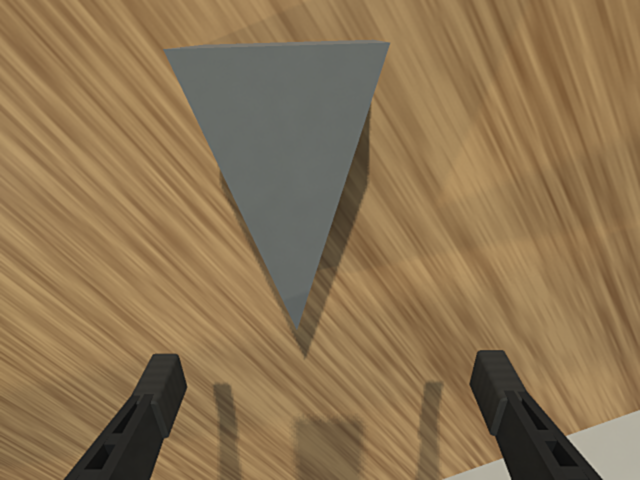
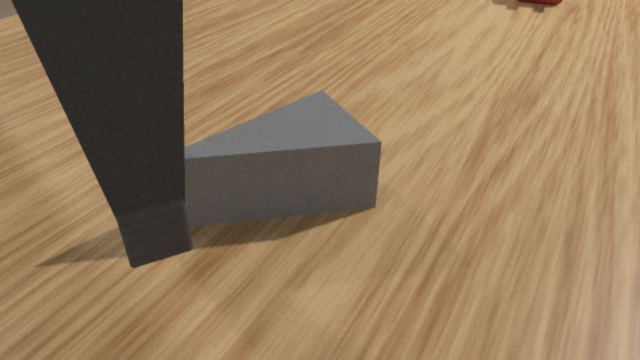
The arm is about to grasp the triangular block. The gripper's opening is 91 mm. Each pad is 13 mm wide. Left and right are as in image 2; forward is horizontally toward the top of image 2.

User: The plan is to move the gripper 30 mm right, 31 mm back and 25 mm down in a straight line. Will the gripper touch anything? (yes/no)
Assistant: yes
